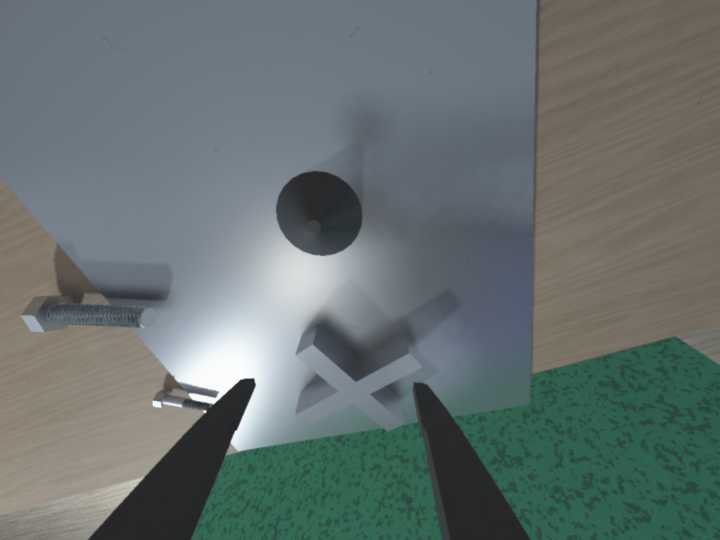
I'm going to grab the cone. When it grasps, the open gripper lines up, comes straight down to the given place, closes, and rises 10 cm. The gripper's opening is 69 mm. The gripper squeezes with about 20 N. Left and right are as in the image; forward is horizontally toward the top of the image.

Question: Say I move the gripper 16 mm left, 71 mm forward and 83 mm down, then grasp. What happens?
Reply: It slips out as the fingers close.

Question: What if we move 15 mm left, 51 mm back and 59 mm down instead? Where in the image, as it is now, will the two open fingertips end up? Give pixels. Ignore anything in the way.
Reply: (277, 361) and (372, 364)

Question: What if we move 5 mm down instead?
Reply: (259, 373) and (411, 377)

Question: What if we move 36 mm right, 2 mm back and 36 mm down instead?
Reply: (343, 330) and (466, 334)

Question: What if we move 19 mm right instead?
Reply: (298, 381) and (456, 386)
